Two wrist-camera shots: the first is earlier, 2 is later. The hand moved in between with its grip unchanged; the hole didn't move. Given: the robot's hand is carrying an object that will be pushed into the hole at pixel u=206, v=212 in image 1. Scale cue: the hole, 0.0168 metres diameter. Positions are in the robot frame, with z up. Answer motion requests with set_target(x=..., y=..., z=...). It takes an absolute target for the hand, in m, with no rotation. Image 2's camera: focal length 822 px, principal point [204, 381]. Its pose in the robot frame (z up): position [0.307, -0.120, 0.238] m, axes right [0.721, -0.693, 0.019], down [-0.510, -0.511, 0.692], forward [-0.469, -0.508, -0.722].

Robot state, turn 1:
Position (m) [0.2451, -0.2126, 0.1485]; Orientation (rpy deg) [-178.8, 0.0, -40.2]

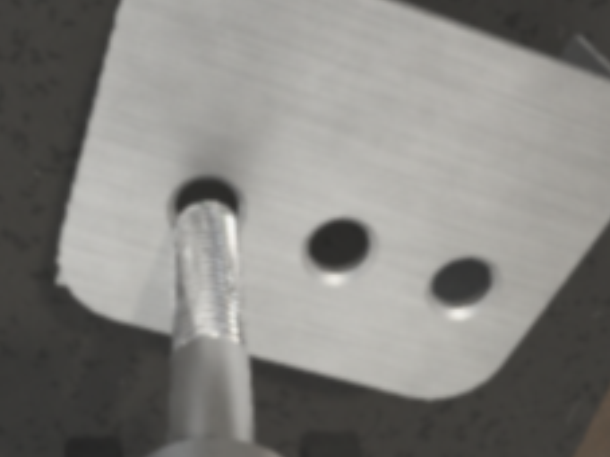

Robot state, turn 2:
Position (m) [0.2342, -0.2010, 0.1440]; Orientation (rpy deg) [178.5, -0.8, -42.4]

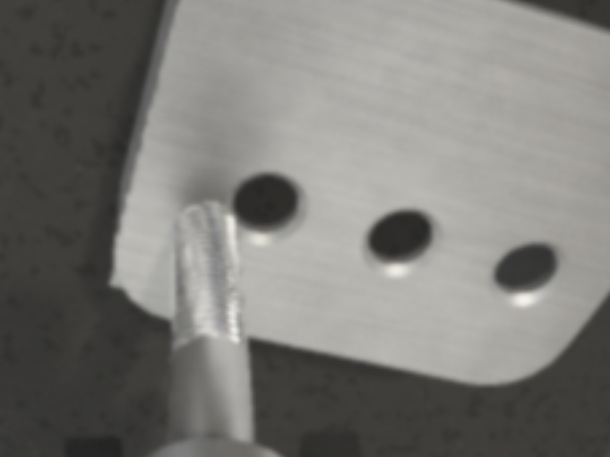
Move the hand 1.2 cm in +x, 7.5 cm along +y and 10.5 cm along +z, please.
set_target(x=0.2462, y=-0.1260, z=0.2490)
